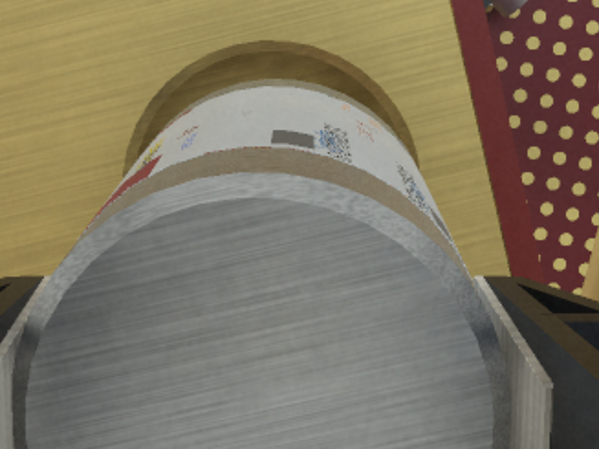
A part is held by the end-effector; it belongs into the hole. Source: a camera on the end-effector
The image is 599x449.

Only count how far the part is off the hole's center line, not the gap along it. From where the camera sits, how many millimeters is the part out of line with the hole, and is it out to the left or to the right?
1 mm, to the right
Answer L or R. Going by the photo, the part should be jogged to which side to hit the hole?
L
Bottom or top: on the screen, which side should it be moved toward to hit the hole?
top
